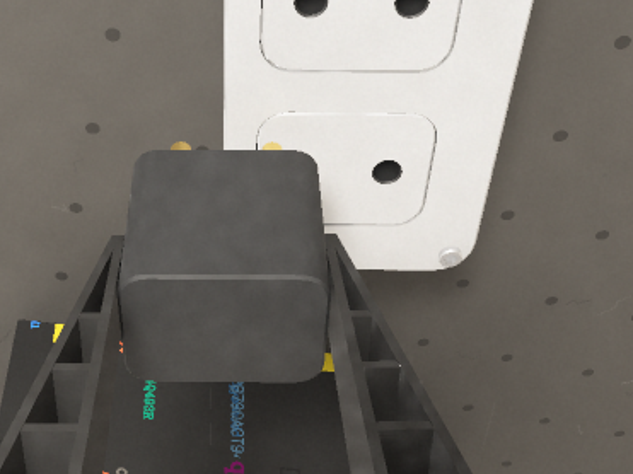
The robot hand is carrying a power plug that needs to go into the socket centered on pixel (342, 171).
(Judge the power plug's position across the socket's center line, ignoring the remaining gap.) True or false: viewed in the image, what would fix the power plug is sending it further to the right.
True
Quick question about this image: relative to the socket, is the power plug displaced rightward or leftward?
It's displaced leftward.
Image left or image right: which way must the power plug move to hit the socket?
Image right
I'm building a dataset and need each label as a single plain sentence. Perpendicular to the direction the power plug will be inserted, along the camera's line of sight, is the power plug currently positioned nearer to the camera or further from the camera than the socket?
It is positioned nearer to the camera.
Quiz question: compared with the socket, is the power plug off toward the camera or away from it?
Toward it
